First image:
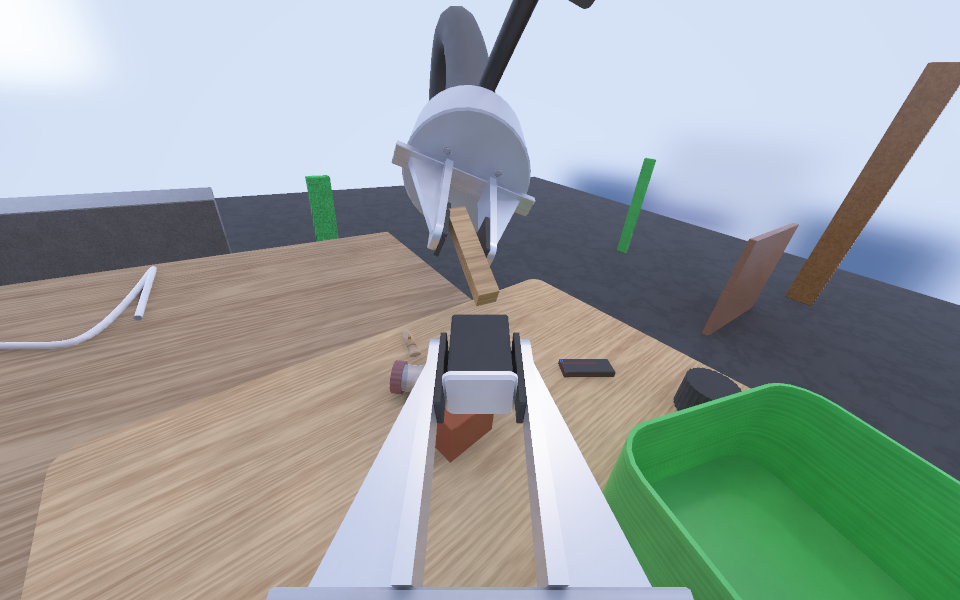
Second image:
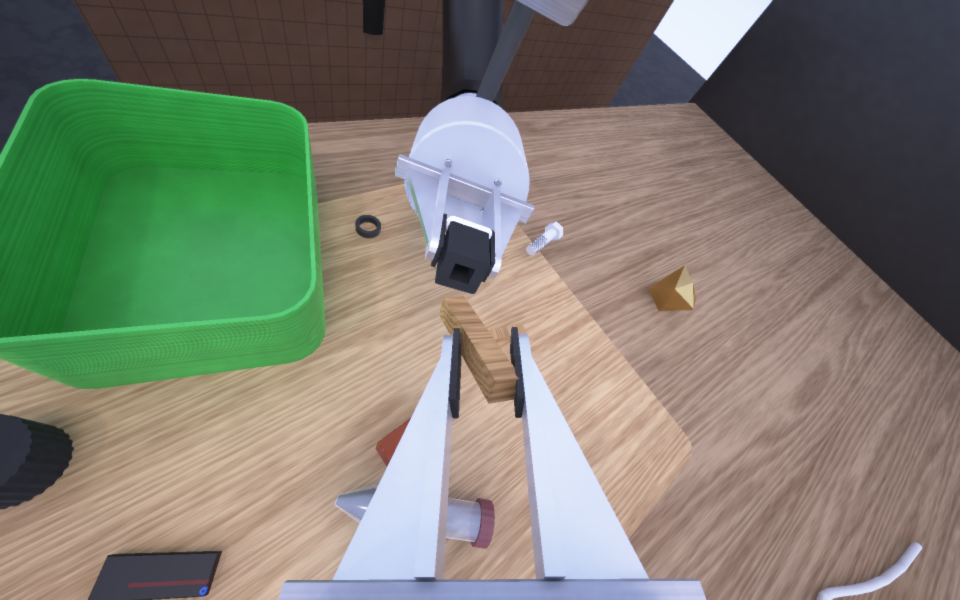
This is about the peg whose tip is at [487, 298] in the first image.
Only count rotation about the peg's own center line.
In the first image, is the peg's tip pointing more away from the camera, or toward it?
Toward

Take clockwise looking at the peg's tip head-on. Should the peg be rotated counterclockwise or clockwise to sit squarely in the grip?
Clockwise

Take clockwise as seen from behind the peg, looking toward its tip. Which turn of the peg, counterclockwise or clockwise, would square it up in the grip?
Counterclockwise
